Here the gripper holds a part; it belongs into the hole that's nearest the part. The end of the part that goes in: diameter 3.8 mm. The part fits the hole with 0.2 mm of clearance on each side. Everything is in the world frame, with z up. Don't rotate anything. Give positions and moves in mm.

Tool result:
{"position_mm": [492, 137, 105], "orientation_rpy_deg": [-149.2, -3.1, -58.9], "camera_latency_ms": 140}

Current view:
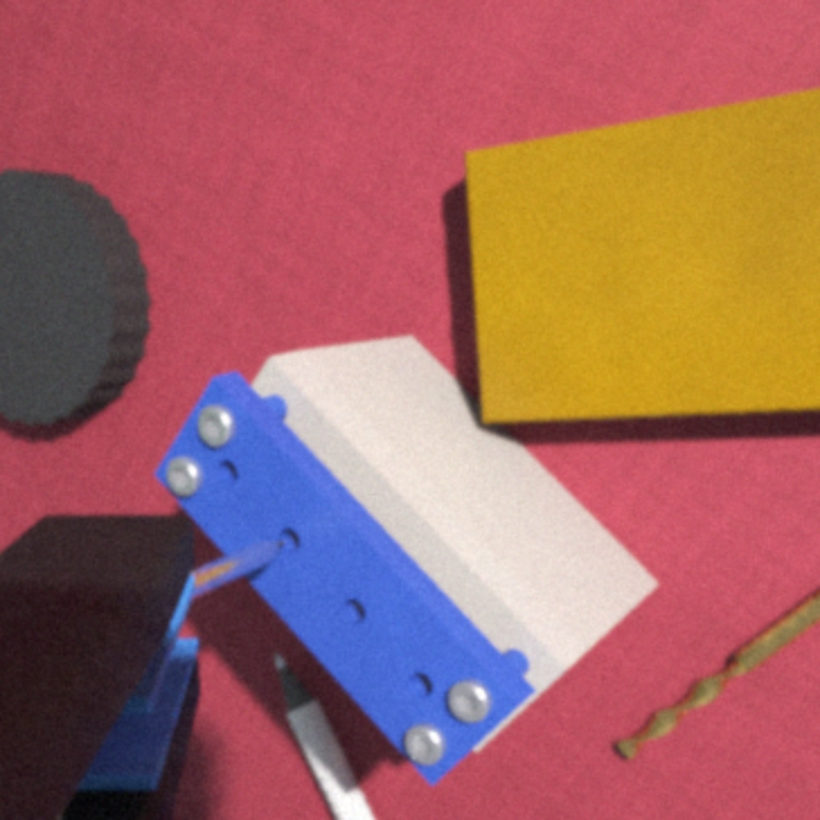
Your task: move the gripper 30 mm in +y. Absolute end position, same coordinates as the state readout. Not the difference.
[492, 167, 105]
